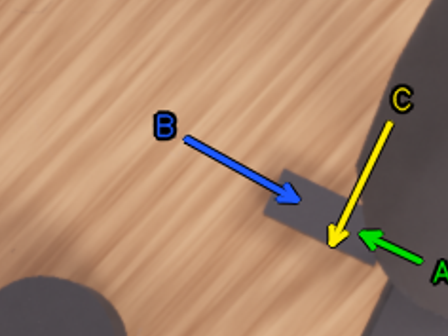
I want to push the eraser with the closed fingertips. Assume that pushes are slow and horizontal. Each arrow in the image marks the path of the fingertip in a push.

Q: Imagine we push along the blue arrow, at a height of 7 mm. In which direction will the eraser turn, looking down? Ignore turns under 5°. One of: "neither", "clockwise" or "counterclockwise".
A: neither
